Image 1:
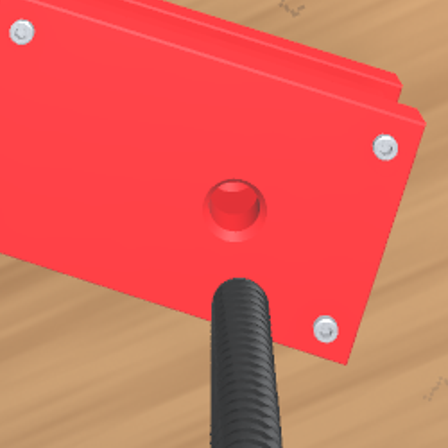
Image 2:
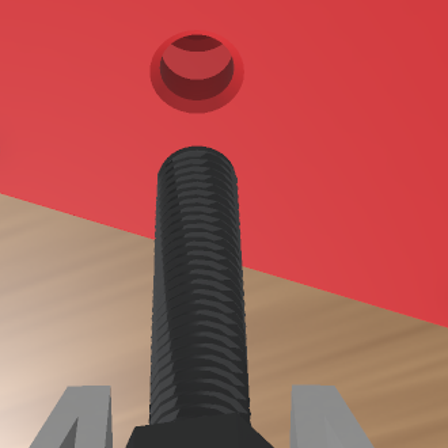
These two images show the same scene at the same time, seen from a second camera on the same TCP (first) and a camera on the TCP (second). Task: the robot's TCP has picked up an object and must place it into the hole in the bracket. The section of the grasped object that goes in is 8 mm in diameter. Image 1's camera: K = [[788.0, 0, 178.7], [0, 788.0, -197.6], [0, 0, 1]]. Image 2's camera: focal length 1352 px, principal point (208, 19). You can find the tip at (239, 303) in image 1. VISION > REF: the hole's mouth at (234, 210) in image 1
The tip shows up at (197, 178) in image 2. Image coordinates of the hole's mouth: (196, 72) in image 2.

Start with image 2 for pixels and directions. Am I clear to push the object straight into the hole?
Yes. It's lined up and straight, so push it straight in.

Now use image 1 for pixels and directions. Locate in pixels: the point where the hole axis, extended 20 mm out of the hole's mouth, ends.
(239, 289)

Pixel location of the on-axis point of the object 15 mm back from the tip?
(243, 388)

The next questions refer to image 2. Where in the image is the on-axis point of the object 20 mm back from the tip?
(198, 304)

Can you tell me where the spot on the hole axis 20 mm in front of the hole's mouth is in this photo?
(196, 165)

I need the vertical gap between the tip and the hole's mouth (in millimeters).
23

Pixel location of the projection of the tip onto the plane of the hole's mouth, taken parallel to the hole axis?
(197, 70)

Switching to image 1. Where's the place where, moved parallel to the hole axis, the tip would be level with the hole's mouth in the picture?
(234, 211)
